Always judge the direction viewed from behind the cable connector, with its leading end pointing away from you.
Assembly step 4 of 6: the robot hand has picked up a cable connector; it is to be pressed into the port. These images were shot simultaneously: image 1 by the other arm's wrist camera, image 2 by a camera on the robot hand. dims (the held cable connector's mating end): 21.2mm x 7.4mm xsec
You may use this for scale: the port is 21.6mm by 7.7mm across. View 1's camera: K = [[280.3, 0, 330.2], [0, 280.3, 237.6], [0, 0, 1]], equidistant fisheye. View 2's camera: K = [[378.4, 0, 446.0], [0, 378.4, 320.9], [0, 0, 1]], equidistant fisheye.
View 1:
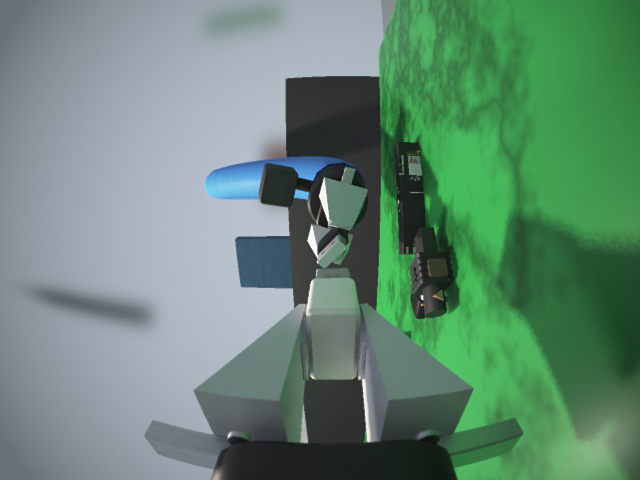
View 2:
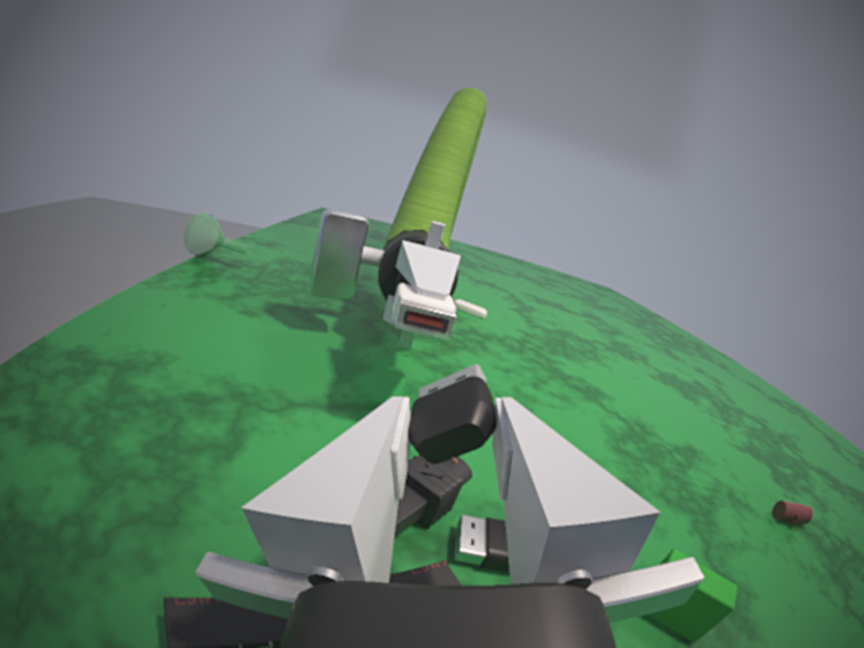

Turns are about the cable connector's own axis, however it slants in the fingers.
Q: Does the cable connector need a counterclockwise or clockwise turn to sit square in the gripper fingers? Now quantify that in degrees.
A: clockwise, 27°
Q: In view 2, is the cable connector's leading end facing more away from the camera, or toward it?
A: away
